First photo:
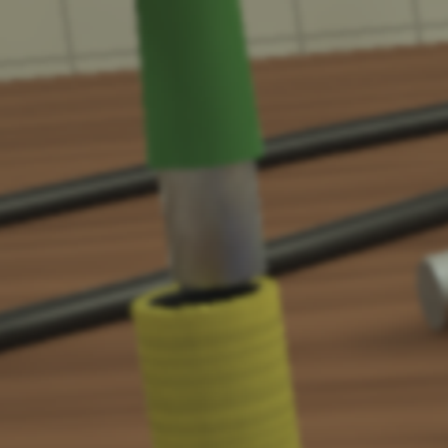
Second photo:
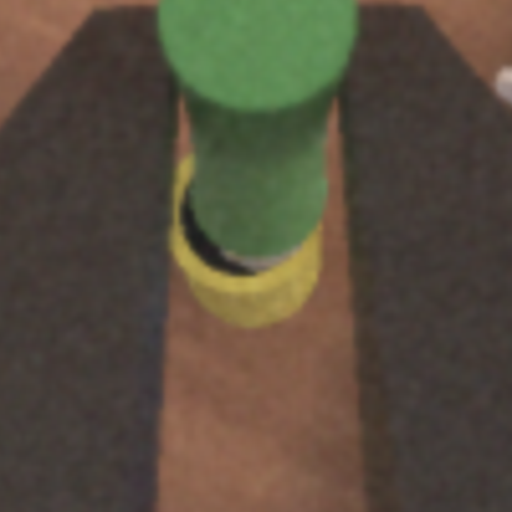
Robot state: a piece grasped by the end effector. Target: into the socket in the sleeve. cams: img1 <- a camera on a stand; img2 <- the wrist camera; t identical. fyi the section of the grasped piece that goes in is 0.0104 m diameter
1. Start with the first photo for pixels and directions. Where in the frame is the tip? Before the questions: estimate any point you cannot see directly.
(219, 277)
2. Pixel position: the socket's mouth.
(204, 294)
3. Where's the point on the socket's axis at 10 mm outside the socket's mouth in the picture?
(191, 204)
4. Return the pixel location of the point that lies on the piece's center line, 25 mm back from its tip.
(193, 50)
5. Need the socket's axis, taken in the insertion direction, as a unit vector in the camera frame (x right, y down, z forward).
[0.12, 0.98, 0.16]
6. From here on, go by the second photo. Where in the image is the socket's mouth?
(242, 212)
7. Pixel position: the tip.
(258, 216)
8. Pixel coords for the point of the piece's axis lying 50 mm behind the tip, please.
(258, 87)
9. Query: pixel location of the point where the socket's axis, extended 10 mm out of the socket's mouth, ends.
(237, 194)
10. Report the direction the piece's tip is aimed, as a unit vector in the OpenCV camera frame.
[-0.01, 0.41, 0.91]
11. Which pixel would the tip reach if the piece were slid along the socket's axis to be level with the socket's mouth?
(259, 219)
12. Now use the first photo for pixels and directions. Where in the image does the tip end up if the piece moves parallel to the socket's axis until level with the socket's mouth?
(221, 292)
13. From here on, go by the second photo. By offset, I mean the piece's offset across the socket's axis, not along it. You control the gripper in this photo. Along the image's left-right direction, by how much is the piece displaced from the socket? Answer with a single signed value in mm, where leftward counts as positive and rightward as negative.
-1.8 mm
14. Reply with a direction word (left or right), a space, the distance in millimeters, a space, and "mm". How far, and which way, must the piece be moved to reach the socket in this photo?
left 1.8 mm
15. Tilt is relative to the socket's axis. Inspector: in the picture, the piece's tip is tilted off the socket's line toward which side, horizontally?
Left
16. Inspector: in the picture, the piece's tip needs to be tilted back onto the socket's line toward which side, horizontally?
Right
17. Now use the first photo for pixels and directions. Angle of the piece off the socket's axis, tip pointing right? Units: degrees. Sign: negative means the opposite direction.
-2
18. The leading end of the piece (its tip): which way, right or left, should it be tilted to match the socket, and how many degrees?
Right, 2°
